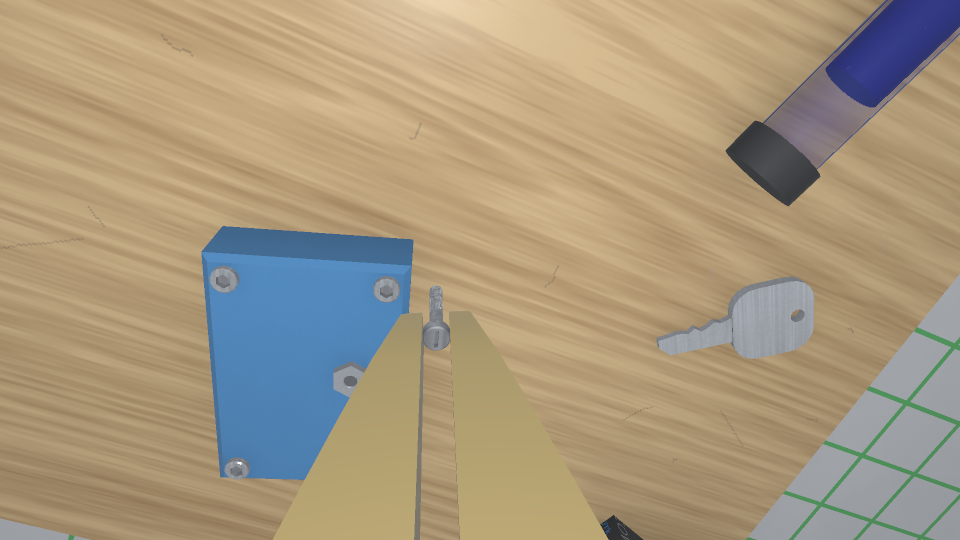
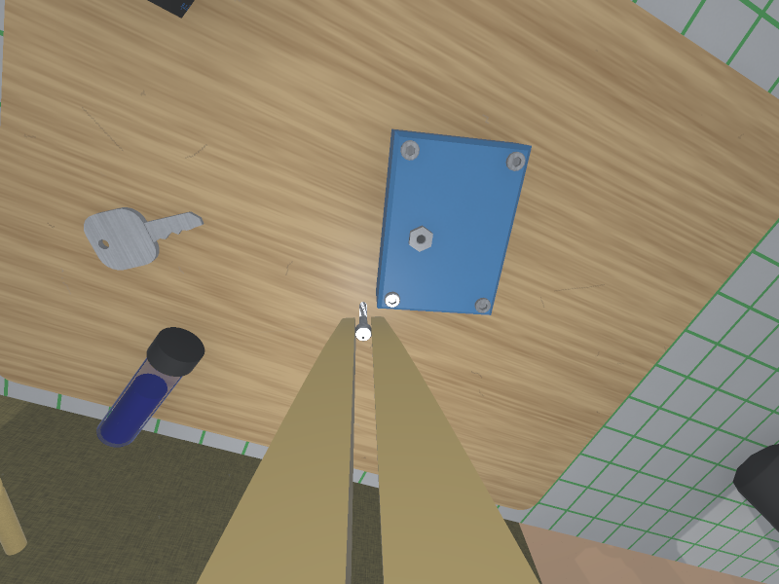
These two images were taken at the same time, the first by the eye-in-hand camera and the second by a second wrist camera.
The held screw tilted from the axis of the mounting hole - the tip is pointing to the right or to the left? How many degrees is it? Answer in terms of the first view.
0 degrees
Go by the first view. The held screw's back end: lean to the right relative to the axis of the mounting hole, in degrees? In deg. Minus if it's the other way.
0
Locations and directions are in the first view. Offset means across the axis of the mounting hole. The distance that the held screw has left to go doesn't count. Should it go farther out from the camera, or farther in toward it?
Farther out from the camera, 29 mm.
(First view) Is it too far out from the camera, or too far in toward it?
Too far in toward the camera, 29 mm.
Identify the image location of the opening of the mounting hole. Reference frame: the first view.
(350, 382)
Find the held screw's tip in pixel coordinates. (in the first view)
(435, 290)
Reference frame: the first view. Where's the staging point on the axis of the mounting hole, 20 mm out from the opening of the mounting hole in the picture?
(340, 434)
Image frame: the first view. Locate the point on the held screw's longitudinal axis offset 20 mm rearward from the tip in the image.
(436, 334)
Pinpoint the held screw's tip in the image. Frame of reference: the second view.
(363, 305)
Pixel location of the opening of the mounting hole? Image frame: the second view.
(421, 239)
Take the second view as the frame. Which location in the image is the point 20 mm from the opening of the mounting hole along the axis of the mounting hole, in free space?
(429, 258)
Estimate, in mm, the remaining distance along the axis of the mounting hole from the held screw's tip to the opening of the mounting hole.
1 mm
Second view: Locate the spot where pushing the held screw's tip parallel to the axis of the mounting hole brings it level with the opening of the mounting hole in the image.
(363, 303)
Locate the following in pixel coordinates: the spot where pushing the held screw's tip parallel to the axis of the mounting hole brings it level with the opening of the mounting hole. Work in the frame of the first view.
(435, 287)
